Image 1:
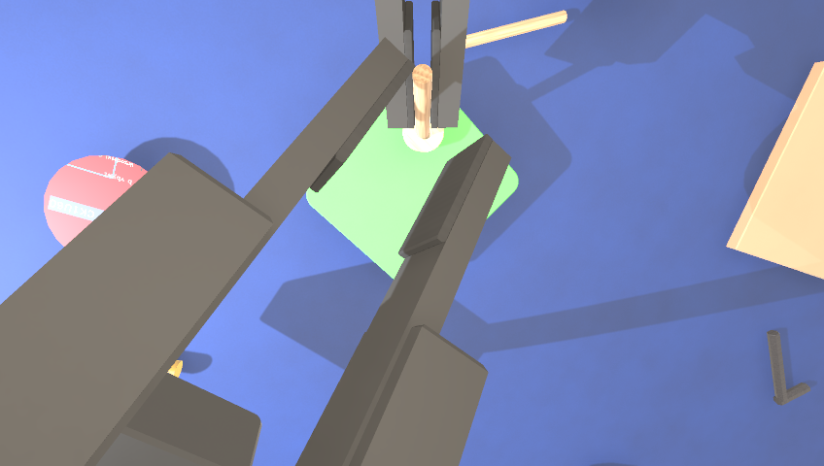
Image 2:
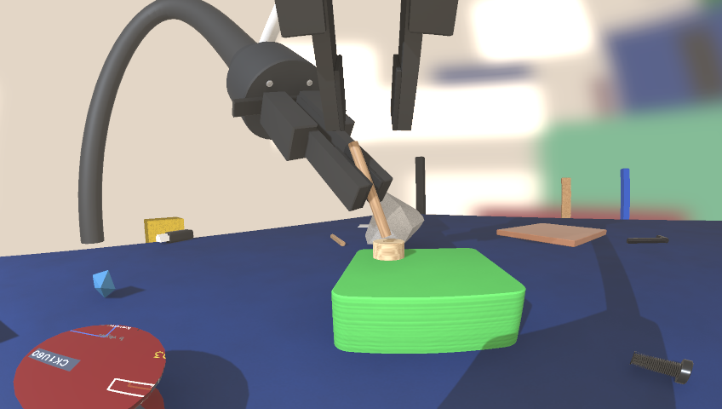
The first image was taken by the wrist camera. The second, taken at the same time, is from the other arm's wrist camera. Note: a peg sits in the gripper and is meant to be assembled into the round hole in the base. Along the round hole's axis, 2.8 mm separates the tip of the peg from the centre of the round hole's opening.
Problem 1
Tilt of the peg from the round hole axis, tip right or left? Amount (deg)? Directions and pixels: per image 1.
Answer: Right, 11.2 degrees
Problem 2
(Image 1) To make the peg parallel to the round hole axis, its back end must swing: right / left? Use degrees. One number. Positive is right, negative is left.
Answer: 11.2
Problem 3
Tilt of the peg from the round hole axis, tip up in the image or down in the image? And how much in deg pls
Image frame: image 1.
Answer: Down, 15.8 degrees
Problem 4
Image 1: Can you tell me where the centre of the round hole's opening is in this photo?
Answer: (425, 131)
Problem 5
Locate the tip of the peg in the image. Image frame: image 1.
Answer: (422, 131)
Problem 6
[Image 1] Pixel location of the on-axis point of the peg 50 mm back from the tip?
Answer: (422, 80)
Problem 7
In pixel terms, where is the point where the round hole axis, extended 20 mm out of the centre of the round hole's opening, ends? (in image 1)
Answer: (435, 130)
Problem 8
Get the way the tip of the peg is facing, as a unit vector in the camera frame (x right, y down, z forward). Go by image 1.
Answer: [0.03, 0.03, 1.00]
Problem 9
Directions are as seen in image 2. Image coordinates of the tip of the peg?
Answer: (386, 236)
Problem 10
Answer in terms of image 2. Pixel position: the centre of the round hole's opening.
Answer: (388, 241)
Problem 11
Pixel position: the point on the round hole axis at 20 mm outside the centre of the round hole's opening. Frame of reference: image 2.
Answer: (388, 204)
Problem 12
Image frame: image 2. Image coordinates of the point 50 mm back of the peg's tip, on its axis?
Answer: (355, 150)
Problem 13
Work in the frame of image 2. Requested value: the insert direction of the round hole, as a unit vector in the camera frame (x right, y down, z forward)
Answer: [0.02, 1.00, 0.04]
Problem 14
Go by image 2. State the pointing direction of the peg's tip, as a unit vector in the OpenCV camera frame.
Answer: [0.34, 0.94, -0.05]
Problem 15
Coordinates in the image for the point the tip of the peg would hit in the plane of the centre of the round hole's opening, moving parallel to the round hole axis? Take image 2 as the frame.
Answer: (386, 241)
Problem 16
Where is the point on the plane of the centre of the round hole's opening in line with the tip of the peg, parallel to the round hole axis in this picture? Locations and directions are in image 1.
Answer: (421, 132)
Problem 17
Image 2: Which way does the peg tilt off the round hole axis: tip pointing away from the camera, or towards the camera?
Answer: Towards
